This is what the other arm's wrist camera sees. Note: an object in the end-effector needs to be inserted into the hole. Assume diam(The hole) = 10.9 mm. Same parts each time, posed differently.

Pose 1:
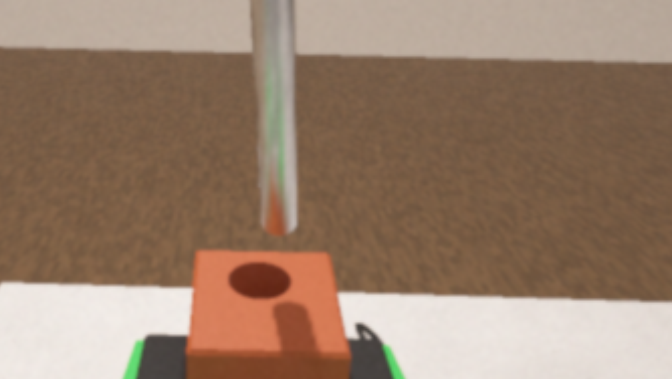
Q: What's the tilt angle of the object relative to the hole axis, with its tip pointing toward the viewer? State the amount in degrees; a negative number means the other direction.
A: -17

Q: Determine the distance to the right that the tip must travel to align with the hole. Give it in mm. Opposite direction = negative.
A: -2.8

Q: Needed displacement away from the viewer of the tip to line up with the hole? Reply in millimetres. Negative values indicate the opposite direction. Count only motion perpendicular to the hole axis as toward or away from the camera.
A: 1.0

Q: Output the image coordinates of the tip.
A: (279, 222)

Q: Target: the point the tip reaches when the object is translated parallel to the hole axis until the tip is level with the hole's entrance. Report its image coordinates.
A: (275, 284)

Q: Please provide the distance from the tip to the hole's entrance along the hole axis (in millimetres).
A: 12.2 mm

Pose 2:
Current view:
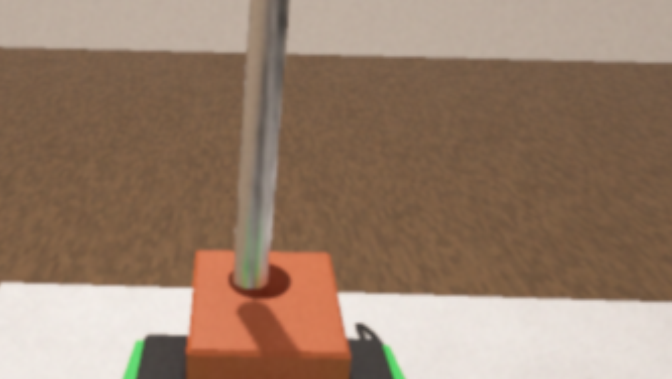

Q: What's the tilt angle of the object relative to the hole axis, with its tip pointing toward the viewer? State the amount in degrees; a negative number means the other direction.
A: 5

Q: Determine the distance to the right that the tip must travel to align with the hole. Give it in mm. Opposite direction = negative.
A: 1.6

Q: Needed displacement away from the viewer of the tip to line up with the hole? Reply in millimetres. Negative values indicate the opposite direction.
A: 6.2

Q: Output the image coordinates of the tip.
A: (250, 279)

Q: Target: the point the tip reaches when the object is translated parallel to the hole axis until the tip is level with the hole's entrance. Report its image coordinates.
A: (249, 302)

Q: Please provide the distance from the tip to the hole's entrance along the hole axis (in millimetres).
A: 4.5 mm

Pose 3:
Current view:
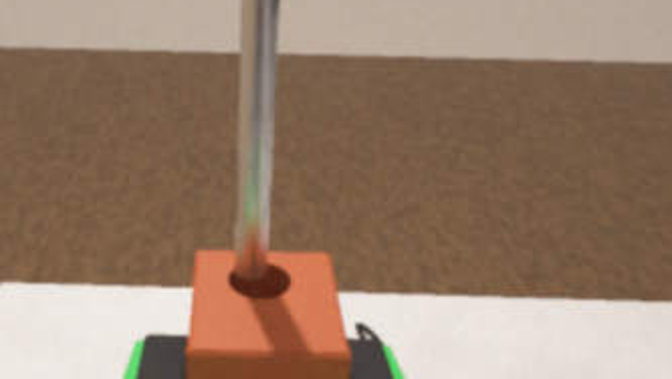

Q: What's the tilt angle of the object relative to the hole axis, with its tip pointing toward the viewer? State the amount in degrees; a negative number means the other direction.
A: 0

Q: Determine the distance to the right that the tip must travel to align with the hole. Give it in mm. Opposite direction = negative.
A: 1.6

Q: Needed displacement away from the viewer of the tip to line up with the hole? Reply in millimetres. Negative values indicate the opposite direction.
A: -2.5

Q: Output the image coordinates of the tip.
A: (250, 270)

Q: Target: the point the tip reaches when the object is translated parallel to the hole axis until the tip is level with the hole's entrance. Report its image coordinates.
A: (250, 270)

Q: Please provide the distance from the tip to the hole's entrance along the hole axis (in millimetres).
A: 0.2 mm

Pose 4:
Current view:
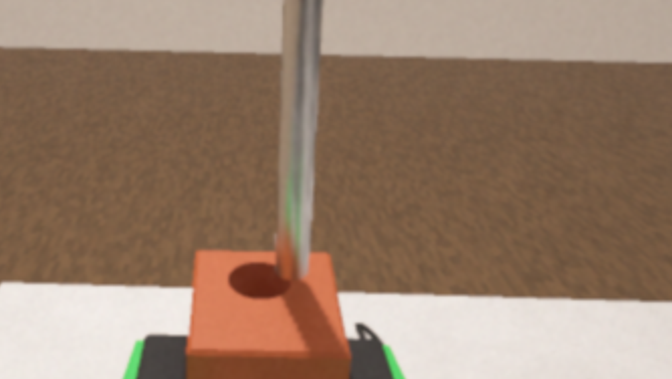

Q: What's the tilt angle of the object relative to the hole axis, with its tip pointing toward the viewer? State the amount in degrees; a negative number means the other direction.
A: -1

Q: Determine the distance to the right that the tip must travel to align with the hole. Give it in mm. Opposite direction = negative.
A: -5.3

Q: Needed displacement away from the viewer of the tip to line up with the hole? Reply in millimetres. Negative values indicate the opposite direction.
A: 0.2

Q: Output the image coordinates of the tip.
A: (291, 269)

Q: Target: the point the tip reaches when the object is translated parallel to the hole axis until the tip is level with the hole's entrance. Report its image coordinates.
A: (290, 282)

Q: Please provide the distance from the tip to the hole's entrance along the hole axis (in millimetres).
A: 2.6 mm

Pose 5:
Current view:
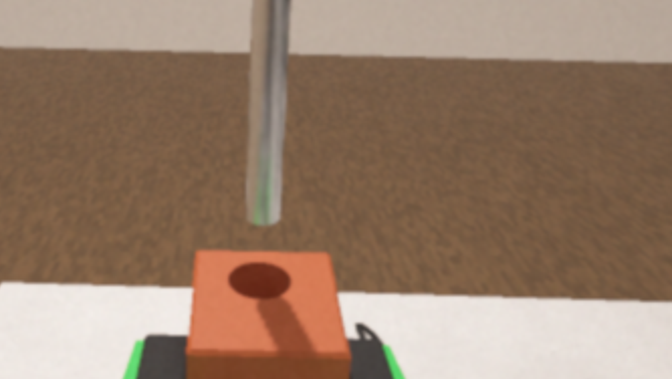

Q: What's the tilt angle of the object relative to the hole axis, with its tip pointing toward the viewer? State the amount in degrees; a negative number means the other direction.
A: 0

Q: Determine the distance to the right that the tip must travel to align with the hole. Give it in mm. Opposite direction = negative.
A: 0.0

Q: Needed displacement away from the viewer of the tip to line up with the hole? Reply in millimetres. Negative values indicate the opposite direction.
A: 0.0

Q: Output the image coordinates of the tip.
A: (262, 216)

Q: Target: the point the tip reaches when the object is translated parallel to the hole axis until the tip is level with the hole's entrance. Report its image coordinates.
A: (259, 280)

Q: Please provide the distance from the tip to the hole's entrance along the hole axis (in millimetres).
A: 12.6 mm

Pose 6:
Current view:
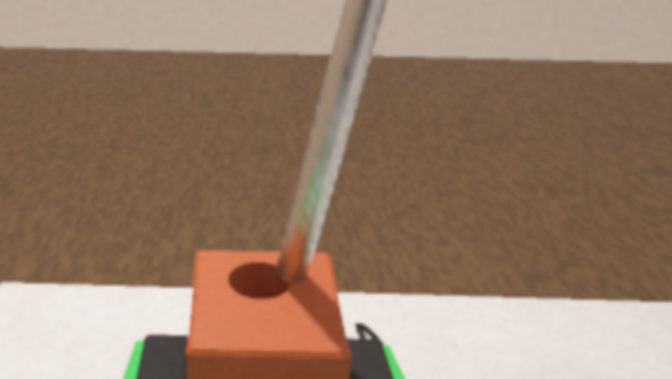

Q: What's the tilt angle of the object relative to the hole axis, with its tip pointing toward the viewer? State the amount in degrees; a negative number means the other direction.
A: -4

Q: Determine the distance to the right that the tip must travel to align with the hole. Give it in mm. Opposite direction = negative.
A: -5.3

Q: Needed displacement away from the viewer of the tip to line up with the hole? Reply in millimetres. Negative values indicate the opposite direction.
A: -2.0

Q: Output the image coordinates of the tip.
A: (291, 272)

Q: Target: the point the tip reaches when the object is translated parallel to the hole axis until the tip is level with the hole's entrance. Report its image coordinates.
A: (291, 275)

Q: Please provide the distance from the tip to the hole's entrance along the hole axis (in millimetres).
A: 0.6 mm

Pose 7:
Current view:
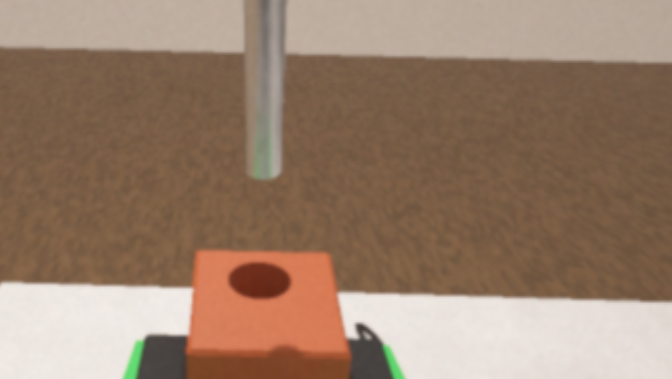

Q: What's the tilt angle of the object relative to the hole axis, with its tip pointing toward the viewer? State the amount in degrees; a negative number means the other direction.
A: -8

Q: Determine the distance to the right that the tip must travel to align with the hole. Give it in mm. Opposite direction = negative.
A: 0.2

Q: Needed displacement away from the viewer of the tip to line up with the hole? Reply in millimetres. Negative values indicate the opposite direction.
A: 5.2

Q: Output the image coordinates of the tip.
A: (263, 168)

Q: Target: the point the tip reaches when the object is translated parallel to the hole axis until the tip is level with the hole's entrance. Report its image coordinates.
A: (257, 298)

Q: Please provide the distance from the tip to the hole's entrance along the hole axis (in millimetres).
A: 24.1 mm

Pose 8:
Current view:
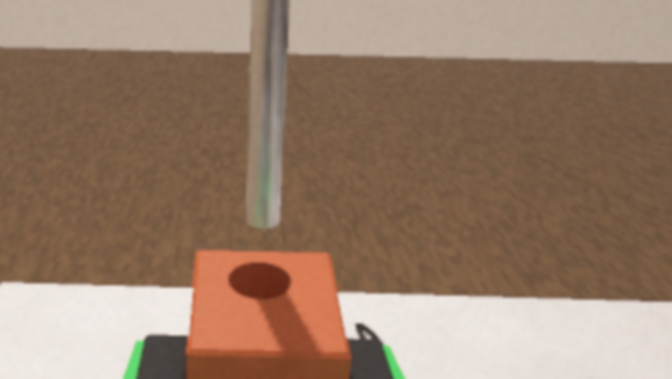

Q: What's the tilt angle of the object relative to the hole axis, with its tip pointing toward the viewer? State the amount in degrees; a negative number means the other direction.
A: 1

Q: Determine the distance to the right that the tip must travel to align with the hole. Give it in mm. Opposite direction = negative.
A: 0.0

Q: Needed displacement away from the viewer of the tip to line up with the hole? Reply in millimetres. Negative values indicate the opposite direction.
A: -1.7

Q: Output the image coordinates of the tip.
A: (262, 219)

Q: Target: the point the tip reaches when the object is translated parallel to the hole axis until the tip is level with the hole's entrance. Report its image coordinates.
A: (259, 274)

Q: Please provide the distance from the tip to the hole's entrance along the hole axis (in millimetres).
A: 11.0 mm
